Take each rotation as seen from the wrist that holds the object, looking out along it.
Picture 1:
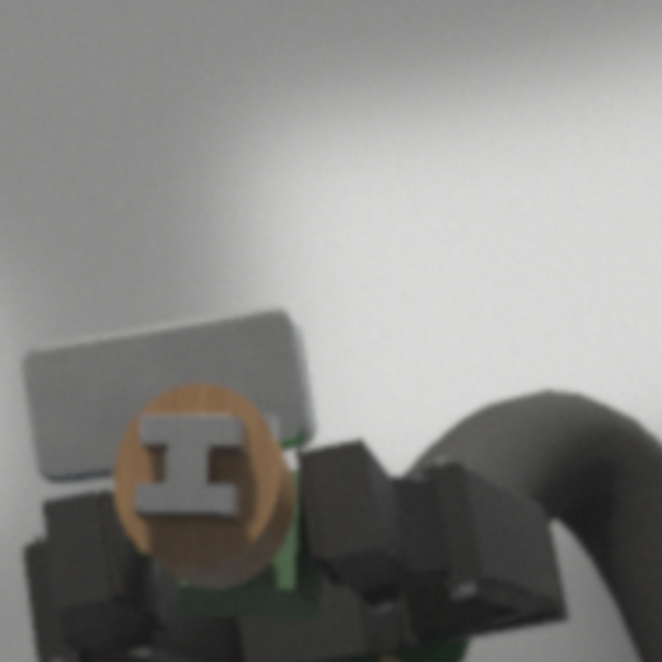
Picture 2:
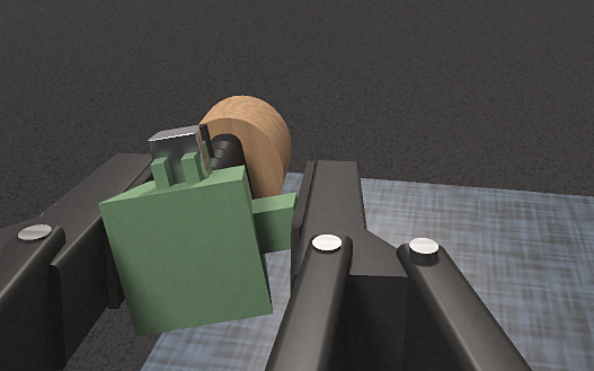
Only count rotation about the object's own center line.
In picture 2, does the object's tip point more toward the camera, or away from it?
away
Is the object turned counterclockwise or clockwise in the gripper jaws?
counterclockwise
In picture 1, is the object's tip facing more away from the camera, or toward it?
toward
